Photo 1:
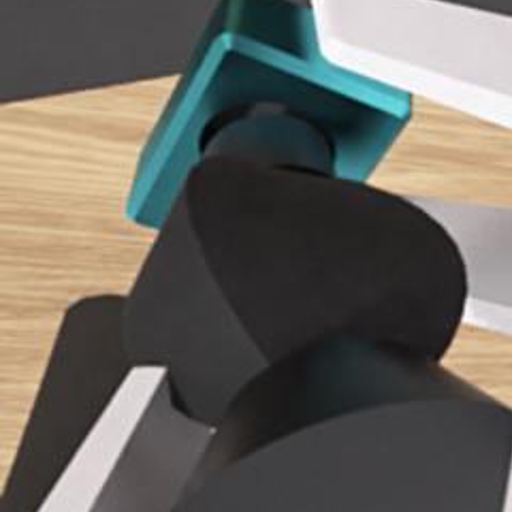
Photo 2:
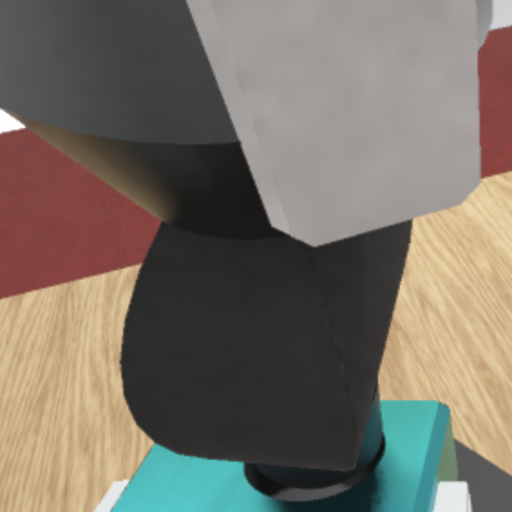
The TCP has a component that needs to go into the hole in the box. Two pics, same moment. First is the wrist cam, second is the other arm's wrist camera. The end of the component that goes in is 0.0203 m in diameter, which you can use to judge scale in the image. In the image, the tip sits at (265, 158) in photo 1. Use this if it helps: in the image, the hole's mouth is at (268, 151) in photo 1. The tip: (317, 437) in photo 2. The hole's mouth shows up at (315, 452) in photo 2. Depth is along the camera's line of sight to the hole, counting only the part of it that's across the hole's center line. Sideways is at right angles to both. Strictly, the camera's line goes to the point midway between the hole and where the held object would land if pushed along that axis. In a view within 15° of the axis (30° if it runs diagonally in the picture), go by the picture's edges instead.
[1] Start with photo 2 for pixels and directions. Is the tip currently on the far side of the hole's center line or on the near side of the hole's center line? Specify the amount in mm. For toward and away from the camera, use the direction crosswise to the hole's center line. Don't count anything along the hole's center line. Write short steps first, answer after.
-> Photo 2: tip at (317, 437), hole at (315, 452)
Photo 1: tip at (265, 158), hole at (268, 151)
Let g be the gap along the axis, d the offset away from photo 2's camera, and s the offset to the right in photo 2
s ≈ 0.7 mm
In photo 2 it looks 2.2 mm out along the axis: 0.78 g + 0.62 d = 2.2
In photo 1 it looks -0.3 mm across the axis (right is positive): -0.99 d - 0.12 s = -0.3
Solving: g = 2.6 mm, d = 0.2 mm
=> Far side, 0.2 mm
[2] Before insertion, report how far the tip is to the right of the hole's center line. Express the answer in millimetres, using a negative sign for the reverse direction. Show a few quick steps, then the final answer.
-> Tip at (317, 437), hole at (315, 452)
Gap along the axis ≈ 2.6 mm
Pushed straight in, it lands at (320, 450)
Its miss has a component of 5.0 px right
Scale that way ≈ 6.63 px/mm
Offset = 5.0 / 6.63 = 0.8 mm
=> 0.8
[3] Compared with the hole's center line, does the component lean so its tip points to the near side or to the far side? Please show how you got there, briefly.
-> If it were straight, the component would be seen about 52° from end-on
It's seen about 38° from end-on
Its tail end leans 52 - 38 = 14° to the near side, so its tip points to the far side
=> Far side
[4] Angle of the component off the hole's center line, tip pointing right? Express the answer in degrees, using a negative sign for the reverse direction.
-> -2
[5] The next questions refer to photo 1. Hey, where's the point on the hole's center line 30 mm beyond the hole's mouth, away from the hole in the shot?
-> (249, 286)
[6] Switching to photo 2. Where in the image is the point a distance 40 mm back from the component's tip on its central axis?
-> (279, 240)
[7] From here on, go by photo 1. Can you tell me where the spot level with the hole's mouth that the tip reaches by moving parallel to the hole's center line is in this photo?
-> (267, 148)
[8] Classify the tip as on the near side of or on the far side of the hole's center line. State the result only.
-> Near side
